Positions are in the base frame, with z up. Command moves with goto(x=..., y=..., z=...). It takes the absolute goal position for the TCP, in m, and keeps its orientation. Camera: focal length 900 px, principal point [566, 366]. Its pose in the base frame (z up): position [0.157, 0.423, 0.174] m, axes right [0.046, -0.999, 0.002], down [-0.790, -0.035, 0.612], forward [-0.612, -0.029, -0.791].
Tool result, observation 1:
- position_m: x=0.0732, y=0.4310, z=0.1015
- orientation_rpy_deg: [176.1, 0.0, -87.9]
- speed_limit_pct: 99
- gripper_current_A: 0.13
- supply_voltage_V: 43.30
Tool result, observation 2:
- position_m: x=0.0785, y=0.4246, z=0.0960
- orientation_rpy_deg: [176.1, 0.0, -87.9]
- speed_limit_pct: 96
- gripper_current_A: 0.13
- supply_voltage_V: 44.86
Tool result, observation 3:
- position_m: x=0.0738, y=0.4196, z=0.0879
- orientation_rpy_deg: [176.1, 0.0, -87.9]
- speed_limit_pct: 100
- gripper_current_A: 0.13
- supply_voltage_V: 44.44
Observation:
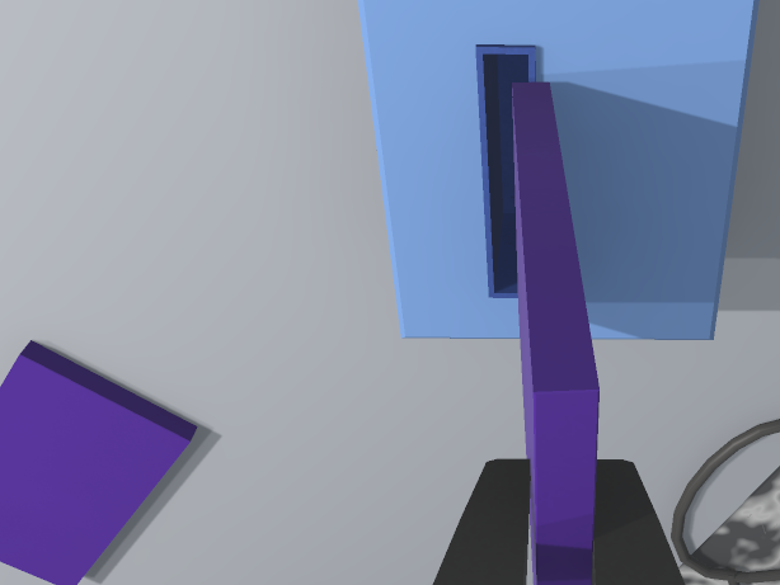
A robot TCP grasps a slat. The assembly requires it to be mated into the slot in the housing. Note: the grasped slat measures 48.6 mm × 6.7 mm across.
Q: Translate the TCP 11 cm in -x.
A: goto(x=-0.0362, y=0.4196, z=0.0879)

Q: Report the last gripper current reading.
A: 0.13 A

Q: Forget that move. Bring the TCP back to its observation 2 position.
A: goto(x=0.0785, y=0.4246, z=0.0960)
